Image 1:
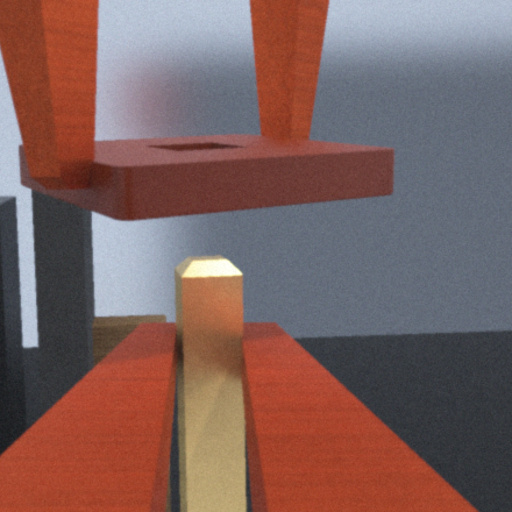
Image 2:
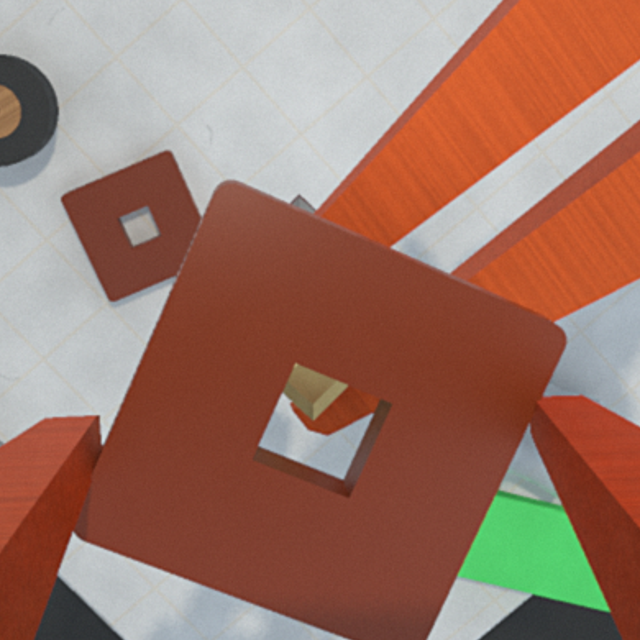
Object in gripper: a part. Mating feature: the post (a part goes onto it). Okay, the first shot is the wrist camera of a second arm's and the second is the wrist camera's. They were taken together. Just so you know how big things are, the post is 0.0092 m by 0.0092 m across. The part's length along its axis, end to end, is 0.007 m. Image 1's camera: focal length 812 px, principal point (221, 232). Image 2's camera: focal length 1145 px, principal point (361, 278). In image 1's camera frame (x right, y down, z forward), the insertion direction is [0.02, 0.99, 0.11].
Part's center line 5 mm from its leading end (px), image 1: (195, 157)
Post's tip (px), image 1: (207, 258)
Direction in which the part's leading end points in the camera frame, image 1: [0.01, 0.98, 0.18]

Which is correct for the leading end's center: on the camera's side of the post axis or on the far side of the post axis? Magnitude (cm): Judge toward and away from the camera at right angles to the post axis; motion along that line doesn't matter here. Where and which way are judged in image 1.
0.1 cm to the far side

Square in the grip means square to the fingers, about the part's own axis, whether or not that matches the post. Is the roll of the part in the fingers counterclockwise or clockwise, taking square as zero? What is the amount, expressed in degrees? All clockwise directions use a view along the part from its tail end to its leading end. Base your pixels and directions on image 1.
26.1° clockwise
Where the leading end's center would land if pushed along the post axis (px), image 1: (197, 258)
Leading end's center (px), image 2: (317, 415)
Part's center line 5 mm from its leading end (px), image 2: (321, 427)

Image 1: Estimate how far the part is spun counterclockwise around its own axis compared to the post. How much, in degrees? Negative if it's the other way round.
19.6
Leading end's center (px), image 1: (196, 189)

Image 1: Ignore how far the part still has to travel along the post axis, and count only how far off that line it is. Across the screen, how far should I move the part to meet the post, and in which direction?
1 mm to the right
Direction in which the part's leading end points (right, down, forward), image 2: [-0.12, -0.16, 0.98]
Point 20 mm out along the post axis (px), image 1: (204, 128)

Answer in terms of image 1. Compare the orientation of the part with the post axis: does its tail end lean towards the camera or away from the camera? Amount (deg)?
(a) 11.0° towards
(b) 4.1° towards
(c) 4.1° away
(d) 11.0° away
b

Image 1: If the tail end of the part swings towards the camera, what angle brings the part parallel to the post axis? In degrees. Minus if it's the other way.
-4.1
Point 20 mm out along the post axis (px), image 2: (317, 429)
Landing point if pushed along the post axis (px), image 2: (315, 388)
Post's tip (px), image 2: (312, 377)

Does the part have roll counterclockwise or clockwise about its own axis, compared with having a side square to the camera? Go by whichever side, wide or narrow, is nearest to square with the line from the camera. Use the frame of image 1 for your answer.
Counterclockwise
